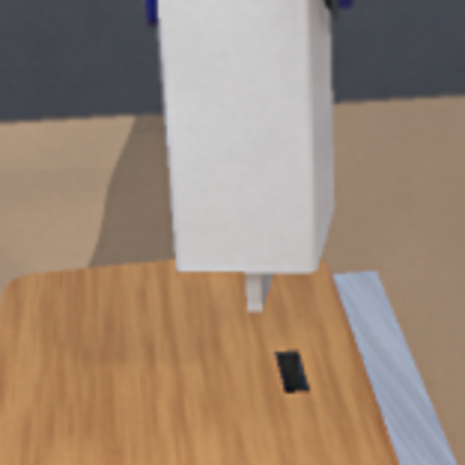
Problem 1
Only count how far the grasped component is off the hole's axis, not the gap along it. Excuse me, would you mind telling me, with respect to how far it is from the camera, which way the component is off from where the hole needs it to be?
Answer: Too near the camera
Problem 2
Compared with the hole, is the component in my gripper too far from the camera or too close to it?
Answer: It's too close to the camera.
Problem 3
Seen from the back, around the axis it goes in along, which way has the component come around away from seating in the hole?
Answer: Clockwise
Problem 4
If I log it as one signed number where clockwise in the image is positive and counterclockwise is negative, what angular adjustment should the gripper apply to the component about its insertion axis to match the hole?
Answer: -13°
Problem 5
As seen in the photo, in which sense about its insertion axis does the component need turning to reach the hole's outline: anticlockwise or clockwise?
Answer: anticlockwise
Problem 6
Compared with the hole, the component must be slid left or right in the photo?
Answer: Right
